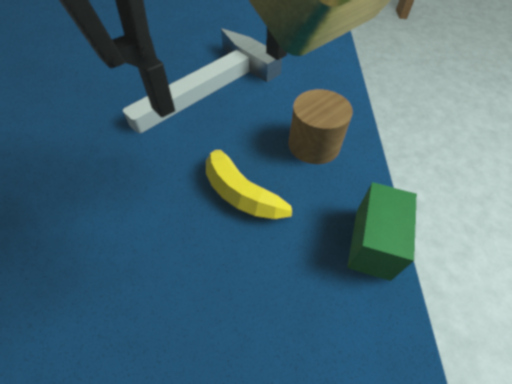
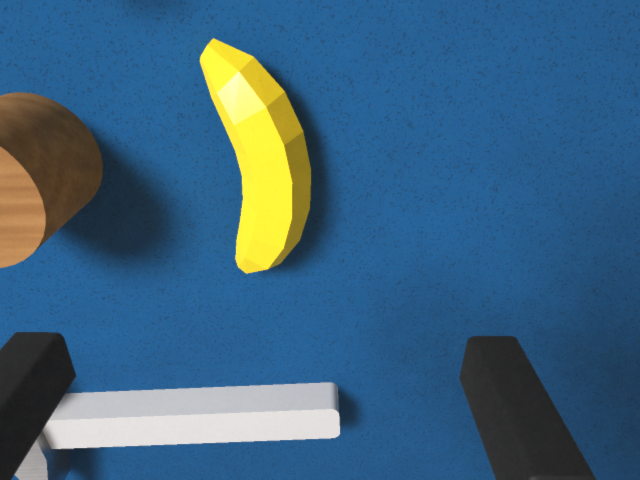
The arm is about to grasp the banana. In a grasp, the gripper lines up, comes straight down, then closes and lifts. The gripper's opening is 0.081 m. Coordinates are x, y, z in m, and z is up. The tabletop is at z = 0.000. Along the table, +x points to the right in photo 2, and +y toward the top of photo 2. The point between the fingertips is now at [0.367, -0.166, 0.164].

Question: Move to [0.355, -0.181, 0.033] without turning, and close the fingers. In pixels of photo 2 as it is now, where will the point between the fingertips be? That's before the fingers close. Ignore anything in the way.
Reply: [271, 186]

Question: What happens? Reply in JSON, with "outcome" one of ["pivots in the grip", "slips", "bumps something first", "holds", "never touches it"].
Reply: {"outcome": "never touches it"}
